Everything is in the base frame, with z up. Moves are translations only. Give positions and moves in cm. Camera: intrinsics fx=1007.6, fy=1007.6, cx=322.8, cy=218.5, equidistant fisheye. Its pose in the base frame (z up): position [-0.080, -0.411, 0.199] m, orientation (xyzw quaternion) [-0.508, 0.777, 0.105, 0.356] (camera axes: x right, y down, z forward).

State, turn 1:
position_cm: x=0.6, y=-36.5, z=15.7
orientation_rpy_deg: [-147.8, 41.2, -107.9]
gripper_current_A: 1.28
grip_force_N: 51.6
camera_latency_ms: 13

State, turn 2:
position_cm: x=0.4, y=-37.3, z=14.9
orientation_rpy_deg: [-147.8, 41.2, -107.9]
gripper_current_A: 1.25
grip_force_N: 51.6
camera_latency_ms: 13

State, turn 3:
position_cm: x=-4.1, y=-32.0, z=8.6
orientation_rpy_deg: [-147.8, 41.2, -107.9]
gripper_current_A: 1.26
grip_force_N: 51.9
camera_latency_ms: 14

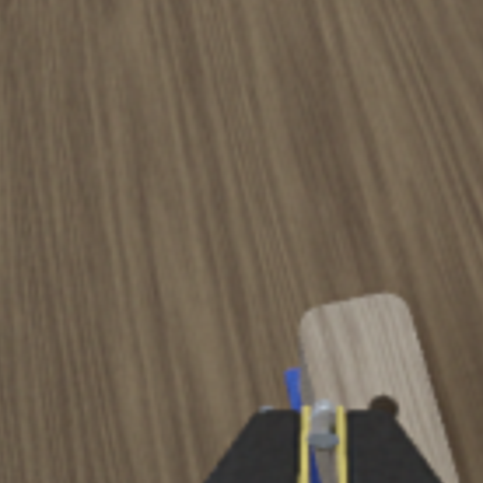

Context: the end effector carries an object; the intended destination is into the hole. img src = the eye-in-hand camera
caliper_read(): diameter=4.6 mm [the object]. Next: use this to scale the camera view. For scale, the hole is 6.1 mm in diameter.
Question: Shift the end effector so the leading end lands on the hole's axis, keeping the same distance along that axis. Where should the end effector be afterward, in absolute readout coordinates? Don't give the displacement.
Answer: x=-4.3, y=-32.9, z=7.8
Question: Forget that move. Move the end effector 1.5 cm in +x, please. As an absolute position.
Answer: x=-2.6, y=-32.0, z=8.6
